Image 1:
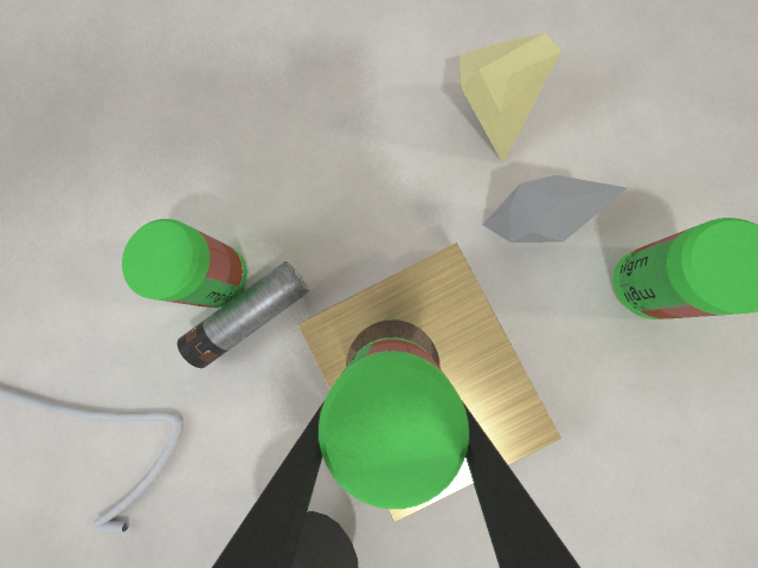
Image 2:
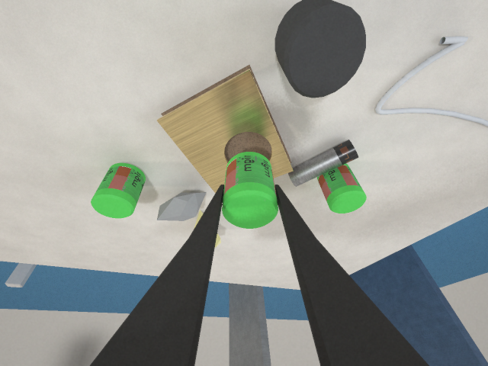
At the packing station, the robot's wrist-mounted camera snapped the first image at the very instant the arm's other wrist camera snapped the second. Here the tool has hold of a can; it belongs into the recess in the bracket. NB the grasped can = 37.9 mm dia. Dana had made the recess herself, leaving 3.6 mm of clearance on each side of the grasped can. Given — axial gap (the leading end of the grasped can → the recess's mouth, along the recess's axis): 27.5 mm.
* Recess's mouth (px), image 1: (392, 367)
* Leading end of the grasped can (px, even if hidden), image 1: (392, 385)
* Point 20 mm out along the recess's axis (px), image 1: (392, 376)
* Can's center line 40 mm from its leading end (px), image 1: (393, 422)
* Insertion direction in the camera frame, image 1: [0.04, 0.06, 1.00]
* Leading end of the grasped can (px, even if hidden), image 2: (248, 169)
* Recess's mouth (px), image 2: (248, 153)
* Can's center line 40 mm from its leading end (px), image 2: (249, 204)
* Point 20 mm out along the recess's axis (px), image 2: (248, 166)
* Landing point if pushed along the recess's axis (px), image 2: (248, 151)
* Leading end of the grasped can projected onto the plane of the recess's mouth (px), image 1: (392, 371)
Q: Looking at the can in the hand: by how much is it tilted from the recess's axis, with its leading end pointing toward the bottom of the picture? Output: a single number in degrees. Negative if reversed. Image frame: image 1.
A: 0
